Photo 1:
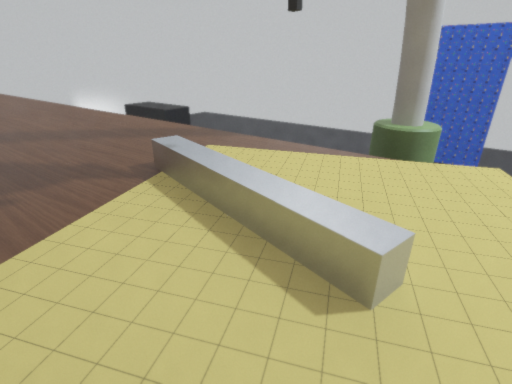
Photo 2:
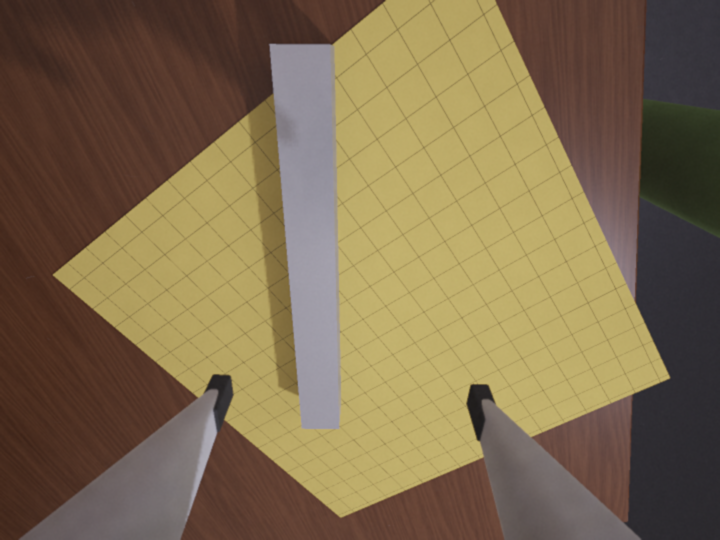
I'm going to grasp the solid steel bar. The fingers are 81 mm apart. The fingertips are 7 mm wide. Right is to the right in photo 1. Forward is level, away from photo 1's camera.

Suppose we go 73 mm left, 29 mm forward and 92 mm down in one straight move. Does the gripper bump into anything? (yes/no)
no
